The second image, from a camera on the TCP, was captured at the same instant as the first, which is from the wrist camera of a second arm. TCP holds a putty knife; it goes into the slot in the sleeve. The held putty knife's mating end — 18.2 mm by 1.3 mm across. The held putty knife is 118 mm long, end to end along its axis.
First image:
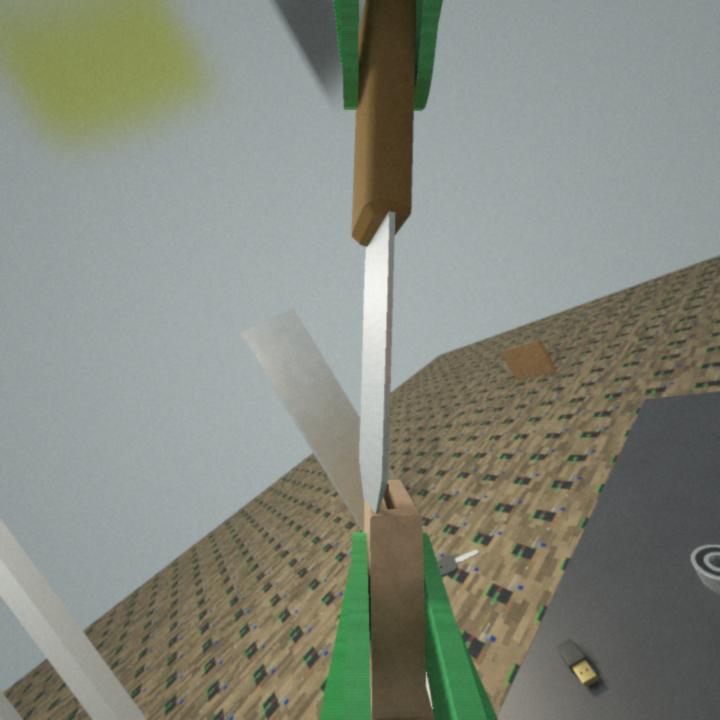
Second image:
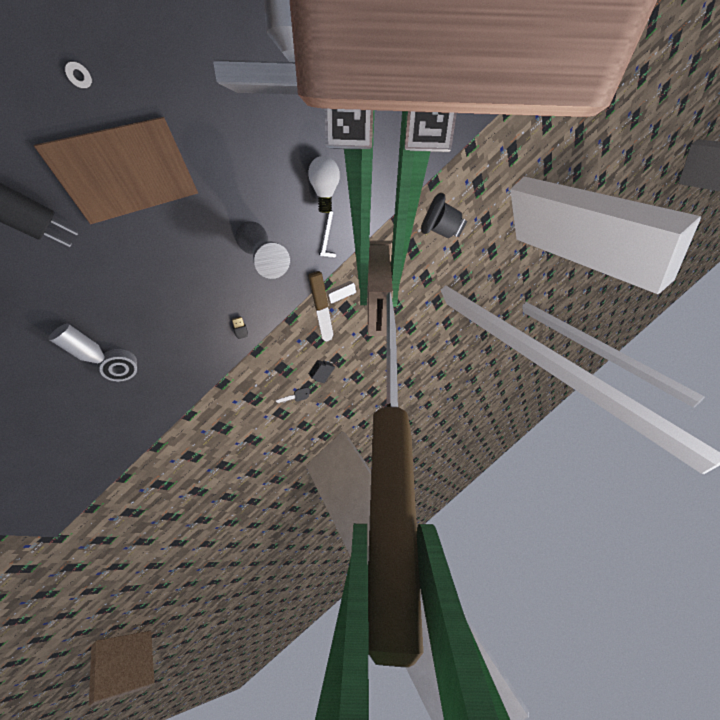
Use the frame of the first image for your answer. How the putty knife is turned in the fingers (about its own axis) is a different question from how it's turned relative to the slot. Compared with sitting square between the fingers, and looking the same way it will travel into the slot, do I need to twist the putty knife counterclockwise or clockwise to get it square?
clockwise

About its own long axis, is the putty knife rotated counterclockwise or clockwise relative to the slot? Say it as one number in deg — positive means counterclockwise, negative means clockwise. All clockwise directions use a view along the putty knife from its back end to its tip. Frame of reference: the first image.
12.0

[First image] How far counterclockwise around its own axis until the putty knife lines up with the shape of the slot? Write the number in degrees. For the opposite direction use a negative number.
-12.0

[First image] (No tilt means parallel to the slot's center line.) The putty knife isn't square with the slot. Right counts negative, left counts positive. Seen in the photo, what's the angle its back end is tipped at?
-2.5°

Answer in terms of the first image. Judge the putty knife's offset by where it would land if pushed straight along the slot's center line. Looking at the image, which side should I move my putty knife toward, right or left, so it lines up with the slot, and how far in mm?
Right, 4.0 mm

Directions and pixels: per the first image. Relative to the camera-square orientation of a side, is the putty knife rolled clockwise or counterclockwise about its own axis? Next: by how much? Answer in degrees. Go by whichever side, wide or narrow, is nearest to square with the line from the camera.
Counterclockwise, 16.1°

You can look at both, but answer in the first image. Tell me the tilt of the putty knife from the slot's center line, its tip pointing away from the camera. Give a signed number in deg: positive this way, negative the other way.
0.6

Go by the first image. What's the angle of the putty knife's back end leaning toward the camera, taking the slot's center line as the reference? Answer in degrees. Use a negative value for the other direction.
0.6

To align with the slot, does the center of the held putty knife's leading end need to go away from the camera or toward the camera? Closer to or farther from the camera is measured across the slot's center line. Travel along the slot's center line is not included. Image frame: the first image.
Away

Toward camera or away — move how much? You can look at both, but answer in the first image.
9.7 mm away from the camera.
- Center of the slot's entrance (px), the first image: (388, 494)
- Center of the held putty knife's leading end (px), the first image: (370, 505)
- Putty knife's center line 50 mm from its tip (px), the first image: (377, 278)
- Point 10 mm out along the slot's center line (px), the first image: (387, 453)
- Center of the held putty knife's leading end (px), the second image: (391, 300)
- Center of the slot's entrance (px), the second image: (379, 315)
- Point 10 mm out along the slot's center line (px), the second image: (380, 330)
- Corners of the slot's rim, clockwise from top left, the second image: (377, 298), (383, 298), (381, 330), (375, 330)
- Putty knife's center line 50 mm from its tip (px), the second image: (392, 392)
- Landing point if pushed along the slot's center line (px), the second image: (391, 299)
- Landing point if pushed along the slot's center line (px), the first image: (370, 508)
